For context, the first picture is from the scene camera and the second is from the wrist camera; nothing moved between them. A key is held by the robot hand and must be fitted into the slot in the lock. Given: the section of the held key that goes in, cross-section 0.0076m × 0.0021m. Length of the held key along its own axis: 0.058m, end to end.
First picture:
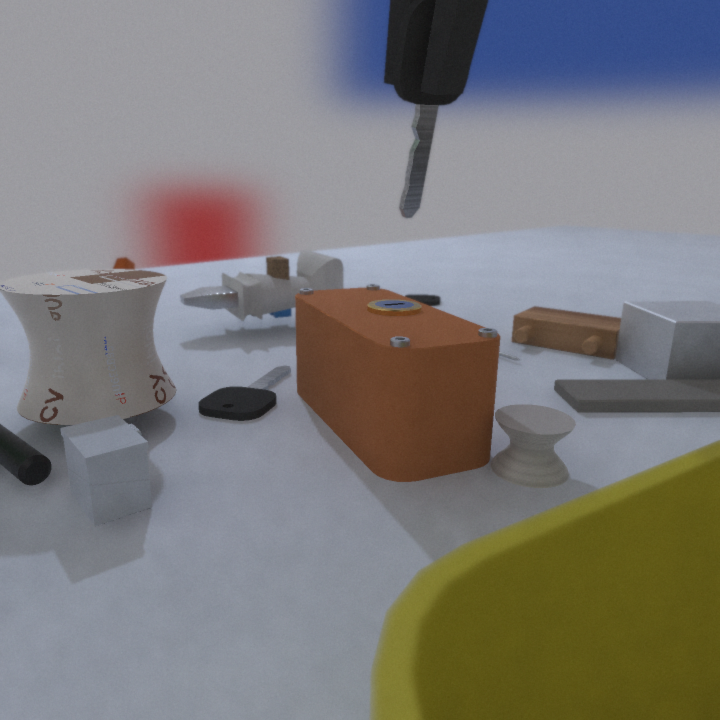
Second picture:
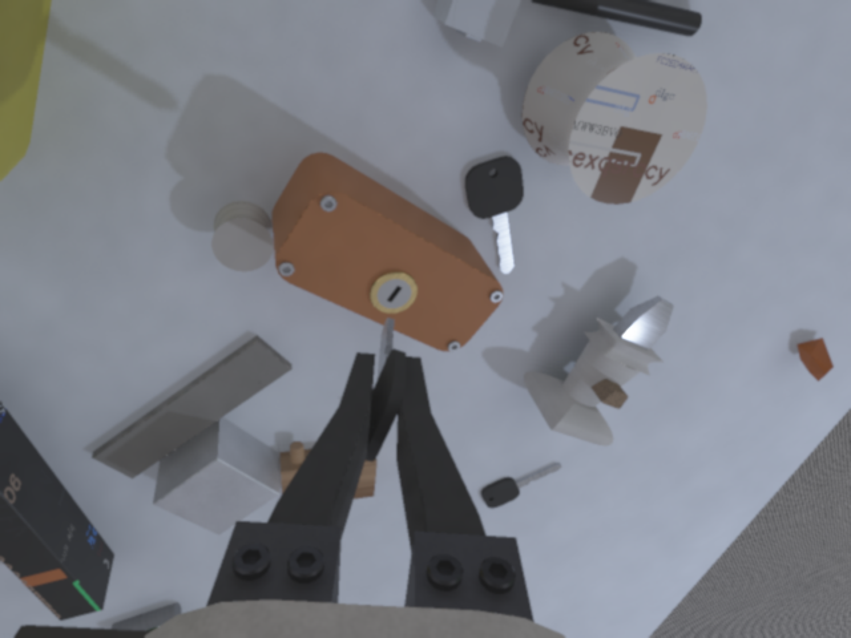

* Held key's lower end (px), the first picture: [406, 217]
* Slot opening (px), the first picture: [394, 304]
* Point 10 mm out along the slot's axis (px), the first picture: [395, 275]
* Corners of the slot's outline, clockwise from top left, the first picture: [382, 304], [402, 303], [405, 304], [385, 305]
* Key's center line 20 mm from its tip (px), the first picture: [418, 151]
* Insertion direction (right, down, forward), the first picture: [-0.01, 0.96, 0.29]
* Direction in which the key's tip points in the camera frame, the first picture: [-0.13, 0.85, 0.51]
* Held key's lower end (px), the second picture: [388, 322]
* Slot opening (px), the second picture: [394, 294]
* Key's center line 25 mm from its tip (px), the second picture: [385, 361]
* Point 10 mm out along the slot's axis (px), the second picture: [399, 308]
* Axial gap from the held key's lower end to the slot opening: 30 mm
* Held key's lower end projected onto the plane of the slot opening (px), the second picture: [372, 275]
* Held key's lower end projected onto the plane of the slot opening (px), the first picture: [403, 312]
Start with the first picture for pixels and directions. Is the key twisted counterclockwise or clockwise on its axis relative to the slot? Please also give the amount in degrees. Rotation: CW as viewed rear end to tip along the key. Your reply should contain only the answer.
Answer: 13.4° counterclockwise
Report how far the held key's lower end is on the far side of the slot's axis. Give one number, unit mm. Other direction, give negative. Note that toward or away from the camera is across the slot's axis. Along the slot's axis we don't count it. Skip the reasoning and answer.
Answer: -12
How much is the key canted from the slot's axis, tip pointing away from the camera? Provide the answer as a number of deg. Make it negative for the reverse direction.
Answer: 13.7
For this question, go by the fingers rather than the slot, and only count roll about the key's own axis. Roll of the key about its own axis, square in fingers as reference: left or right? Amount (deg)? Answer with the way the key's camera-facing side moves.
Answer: 16.6° left
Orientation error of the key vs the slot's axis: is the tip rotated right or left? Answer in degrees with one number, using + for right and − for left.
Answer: -7.7
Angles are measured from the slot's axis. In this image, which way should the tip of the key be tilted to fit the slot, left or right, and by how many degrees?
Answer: Right, 7.7 degrees
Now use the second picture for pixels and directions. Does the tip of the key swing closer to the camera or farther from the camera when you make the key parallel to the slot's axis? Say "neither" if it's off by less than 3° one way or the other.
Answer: Closer
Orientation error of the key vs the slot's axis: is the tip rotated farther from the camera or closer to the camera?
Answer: Farther
